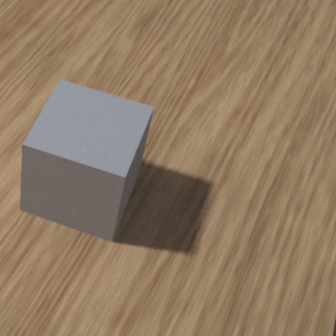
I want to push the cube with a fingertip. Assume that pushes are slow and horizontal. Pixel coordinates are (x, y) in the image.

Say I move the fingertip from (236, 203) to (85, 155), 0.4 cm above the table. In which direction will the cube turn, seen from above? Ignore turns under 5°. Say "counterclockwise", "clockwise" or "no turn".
counterclockwise

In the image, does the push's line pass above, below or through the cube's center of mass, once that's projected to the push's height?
Above it

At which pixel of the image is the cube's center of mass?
(85, 159)

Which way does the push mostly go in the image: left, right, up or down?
left
